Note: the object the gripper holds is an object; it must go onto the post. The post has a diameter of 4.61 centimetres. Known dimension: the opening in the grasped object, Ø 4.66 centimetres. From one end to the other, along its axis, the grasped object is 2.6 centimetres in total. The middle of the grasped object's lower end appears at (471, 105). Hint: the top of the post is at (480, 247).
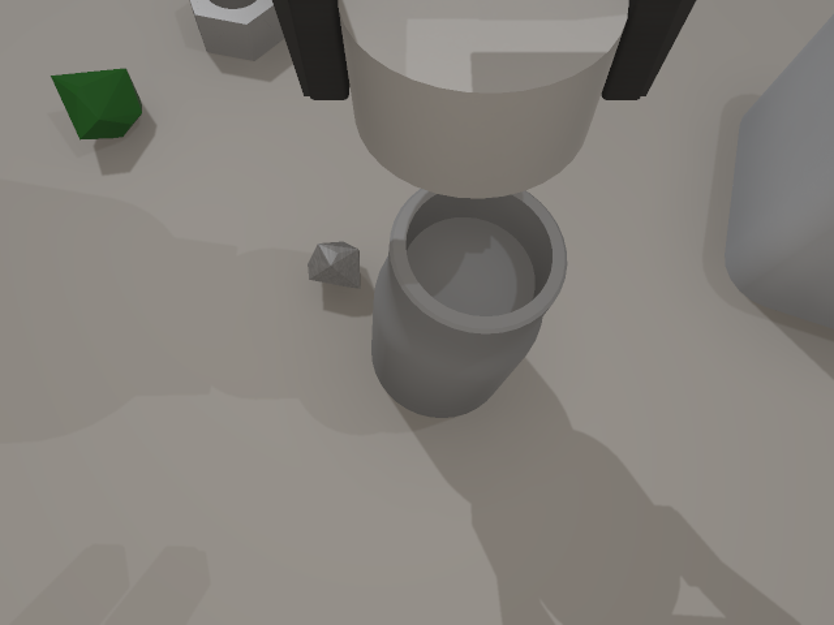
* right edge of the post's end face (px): (563, 273)
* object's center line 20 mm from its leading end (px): (479, 20)
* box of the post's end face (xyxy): [393, 175, 564, 328]
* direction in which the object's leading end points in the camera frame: [0.00, 0.45, 0.89]
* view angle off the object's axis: 47°
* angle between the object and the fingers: 0°
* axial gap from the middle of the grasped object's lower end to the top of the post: 30.6 mm
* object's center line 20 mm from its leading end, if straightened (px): (490, 27)
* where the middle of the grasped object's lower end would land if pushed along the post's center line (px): (451, 188)
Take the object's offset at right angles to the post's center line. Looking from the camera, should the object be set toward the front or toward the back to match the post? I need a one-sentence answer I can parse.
It should be set toward the front.
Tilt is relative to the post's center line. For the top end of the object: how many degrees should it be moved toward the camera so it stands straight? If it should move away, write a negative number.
+3°
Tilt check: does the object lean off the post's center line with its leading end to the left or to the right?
right
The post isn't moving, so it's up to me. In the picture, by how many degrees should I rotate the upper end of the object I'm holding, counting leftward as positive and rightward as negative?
-7°
